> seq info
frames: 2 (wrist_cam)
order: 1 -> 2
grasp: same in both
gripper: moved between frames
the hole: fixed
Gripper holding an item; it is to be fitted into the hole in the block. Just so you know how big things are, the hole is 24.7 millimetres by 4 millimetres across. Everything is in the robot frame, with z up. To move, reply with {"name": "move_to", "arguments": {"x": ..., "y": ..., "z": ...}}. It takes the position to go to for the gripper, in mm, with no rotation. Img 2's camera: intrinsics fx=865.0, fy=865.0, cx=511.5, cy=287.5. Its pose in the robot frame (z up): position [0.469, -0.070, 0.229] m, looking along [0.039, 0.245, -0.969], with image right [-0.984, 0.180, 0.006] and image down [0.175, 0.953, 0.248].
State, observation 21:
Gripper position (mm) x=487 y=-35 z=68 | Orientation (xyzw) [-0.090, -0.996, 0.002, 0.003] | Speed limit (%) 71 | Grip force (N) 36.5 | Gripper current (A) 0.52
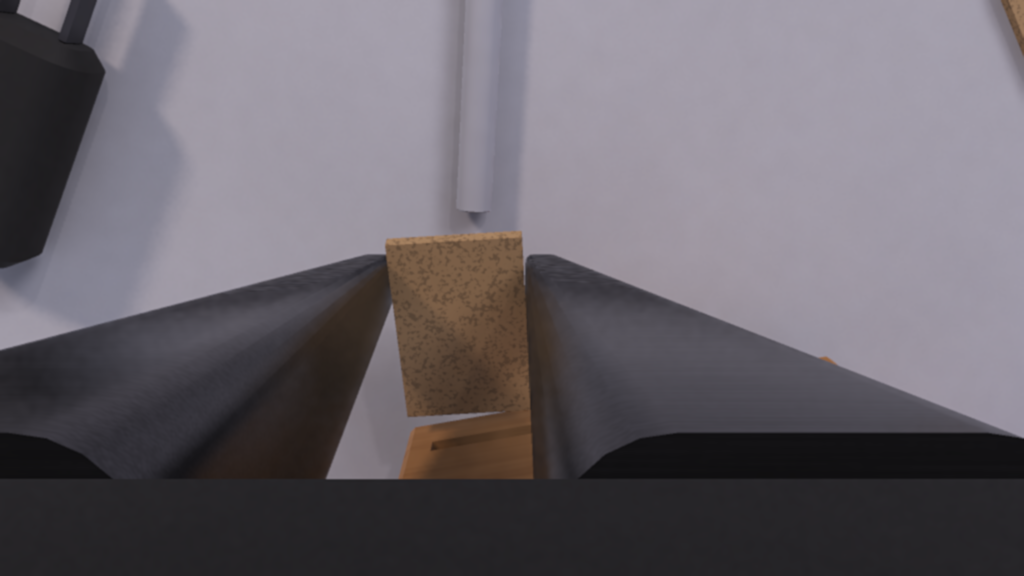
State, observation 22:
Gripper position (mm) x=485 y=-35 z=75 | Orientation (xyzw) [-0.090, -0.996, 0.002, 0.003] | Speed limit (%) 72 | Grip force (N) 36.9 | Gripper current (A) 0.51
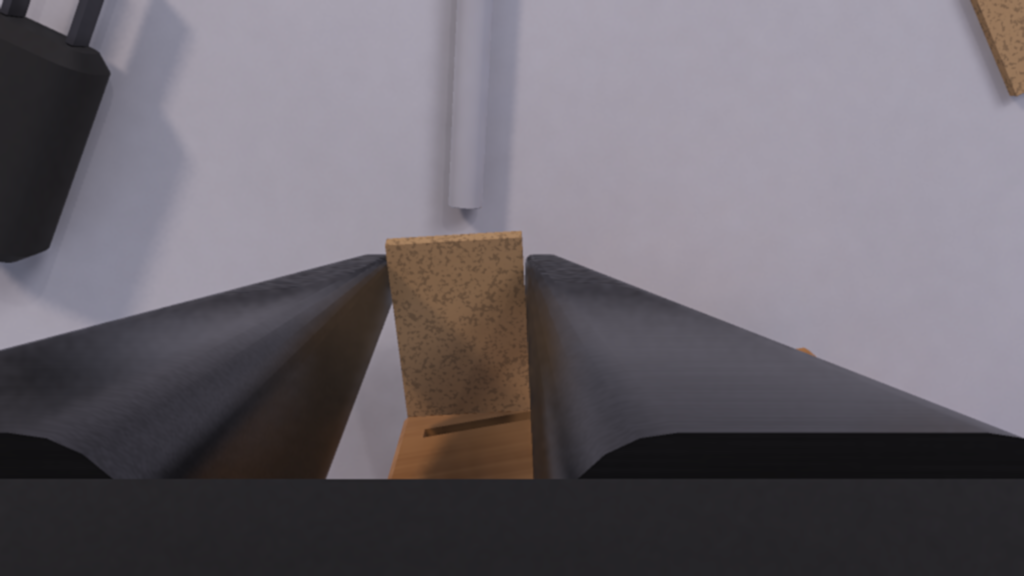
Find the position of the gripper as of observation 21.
x=487 y=-35 z=68

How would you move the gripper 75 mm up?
{"name": "move_to", "arguments": {"x": 485, "y": -35, "z": 150}}
